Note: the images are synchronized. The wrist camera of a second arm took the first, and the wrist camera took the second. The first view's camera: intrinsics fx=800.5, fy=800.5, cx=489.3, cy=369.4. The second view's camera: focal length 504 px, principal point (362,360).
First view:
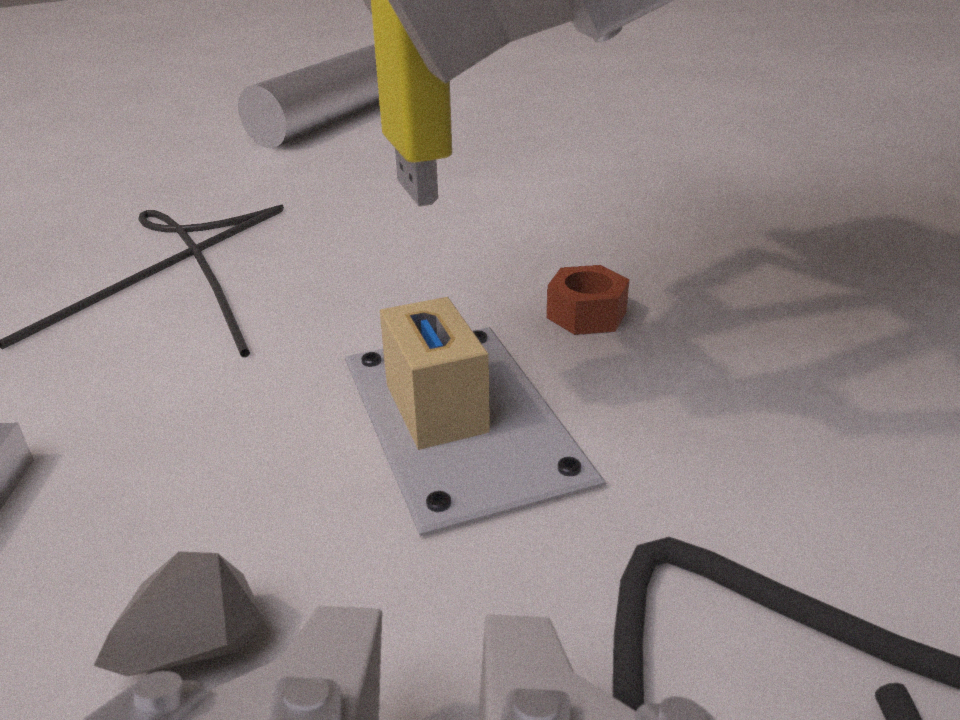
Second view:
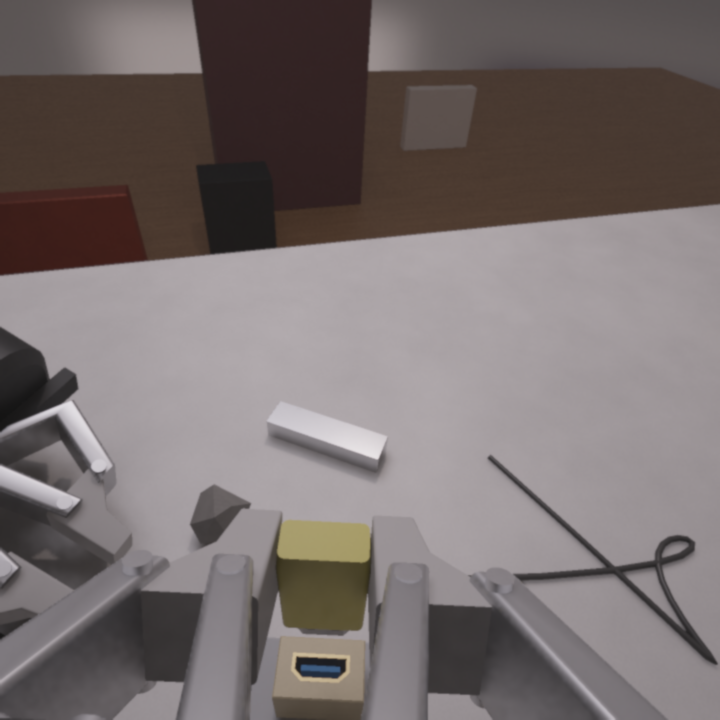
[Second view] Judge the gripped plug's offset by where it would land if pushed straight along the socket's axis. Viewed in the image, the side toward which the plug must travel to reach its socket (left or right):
Left
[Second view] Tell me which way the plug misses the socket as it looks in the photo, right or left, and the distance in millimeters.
Right, 1 millimeter
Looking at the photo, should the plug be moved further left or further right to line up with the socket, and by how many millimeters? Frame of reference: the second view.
Further left, 1 mm
